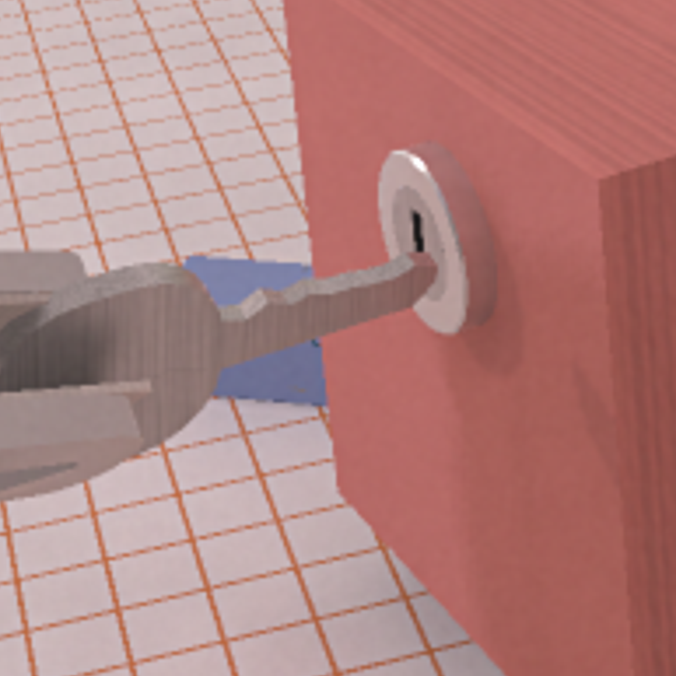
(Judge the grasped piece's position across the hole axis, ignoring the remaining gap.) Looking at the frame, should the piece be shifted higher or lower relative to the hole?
Higher

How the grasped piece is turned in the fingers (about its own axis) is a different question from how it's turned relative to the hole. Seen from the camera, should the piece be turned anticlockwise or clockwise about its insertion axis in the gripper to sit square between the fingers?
Clockwise

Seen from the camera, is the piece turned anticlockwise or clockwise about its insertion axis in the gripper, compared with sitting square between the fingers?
Anticlockwise

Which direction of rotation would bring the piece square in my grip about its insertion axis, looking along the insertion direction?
Clockwise

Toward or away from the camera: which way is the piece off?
Toward the camera

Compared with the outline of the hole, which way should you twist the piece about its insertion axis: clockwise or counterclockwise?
Twist it counterclockwise.

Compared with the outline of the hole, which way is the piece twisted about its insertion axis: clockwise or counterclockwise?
It's twisted clockwise.
